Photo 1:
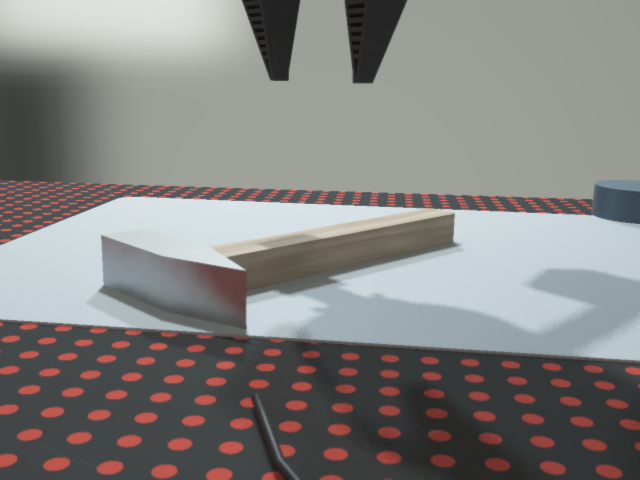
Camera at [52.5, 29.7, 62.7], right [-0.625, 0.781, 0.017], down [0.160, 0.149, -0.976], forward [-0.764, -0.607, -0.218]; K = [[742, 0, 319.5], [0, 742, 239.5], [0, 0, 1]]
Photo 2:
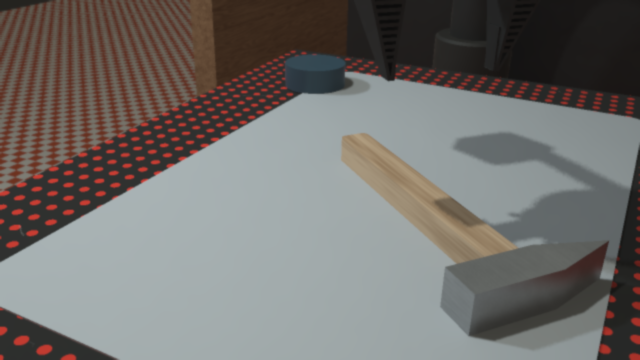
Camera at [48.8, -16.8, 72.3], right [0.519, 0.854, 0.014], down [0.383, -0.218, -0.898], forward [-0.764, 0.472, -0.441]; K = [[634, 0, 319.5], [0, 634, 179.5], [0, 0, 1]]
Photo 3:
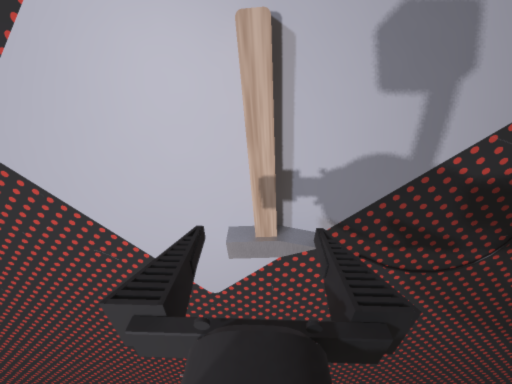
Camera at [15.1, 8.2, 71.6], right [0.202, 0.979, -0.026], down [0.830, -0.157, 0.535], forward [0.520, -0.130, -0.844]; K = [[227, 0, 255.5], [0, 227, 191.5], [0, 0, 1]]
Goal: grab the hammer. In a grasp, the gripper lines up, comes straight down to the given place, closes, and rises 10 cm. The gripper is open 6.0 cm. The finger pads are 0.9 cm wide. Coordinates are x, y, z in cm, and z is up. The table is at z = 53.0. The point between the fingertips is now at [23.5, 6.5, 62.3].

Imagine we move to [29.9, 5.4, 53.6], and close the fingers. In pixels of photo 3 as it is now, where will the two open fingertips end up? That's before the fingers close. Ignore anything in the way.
[233, 221] and [292, 222]

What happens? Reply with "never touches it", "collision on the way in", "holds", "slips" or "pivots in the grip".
holds
